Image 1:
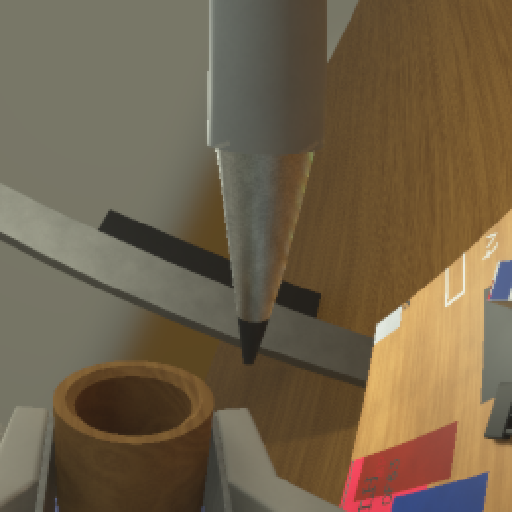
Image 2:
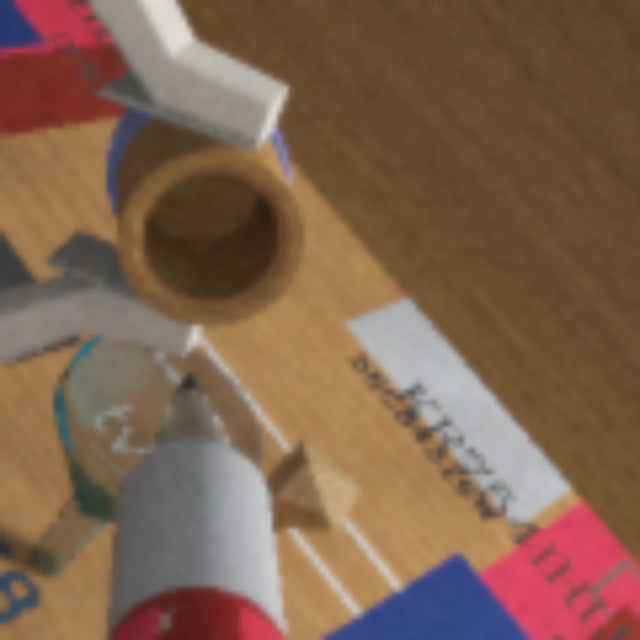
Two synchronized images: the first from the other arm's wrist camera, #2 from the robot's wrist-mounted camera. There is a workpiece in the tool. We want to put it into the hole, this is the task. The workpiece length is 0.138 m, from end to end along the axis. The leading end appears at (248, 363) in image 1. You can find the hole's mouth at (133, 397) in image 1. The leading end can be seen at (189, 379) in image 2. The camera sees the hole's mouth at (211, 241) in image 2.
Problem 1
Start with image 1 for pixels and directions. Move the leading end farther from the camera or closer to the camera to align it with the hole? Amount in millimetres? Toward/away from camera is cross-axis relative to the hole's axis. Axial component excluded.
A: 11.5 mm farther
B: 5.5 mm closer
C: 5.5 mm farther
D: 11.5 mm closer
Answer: B

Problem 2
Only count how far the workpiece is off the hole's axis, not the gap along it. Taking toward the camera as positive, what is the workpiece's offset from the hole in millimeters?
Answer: -5.5 mm

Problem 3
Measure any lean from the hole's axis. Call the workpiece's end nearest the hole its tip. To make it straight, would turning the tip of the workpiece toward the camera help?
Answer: Yes

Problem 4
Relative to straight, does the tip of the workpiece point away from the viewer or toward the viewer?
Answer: away

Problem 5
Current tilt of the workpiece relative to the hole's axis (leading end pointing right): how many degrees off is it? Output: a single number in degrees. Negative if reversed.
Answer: 0
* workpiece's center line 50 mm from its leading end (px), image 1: (267, 56)
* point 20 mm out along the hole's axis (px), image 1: (136, 287)
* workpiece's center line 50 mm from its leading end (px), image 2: (193, 564)
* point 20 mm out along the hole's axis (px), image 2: (222, 293)
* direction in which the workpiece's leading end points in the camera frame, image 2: [0.04, -0.16, 0.99]
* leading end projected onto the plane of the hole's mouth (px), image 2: (187, 366)
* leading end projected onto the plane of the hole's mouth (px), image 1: (246, 384)

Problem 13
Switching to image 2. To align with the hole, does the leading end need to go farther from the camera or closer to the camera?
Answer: closer

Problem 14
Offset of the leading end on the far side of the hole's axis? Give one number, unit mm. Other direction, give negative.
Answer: 17.9
